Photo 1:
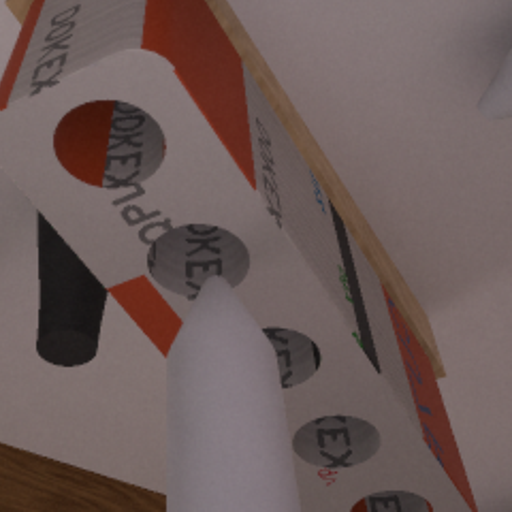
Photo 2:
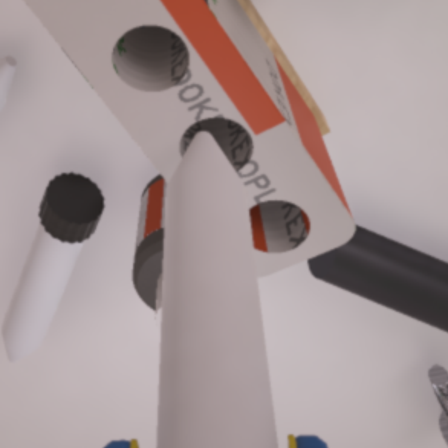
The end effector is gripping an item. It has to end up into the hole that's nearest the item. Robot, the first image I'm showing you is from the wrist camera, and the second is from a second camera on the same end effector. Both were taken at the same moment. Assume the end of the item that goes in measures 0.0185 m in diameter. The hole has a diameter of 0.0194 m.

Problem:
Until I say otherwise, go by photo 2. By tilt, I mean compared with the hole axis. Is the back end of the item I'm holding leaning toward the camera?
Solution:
No.
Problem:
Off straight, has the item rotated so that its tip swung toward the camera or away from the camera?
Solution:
Toward the camera
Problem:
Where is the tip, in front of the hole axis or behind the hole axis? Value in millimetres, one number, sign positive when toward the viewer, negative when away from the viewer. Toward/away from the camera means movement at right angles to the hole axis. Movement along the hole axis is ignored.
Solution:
4.6
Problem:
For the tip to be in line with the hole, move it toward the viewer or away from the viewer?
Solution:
Away
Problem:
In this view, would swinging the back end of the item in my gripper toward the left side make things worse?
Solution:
Yes
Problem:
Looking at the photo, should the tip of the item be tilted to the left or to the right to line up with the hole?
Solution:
To the left.
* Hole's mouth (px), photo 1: [198, 261]
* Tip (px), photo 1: [215, 284]
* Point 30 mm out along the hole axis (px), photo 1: [200, 421]
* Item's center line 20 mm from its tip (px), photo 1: [223, 380]
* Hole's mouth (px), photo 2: [216, 147]
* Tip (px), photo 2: [203, 138]
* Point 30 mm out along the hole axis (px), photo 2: [227, 253]
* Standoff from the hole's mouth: 1.4 mm
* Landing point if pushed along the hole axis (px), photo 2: [203, 134]
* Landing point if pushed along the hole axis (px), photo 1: [215, 278]
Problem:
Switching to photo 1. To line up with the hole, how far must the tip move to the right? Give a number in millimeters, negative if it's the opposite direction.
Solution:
-3.1
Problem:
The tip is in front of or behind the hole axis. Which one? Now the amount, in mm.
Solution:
Behind, 4.5 mm
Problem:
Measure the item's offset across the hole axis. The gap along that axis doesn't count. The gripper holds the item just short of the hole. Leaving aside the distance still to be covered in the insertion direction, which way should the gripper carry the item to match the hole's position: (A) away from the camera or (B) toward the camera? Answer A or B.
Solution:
B
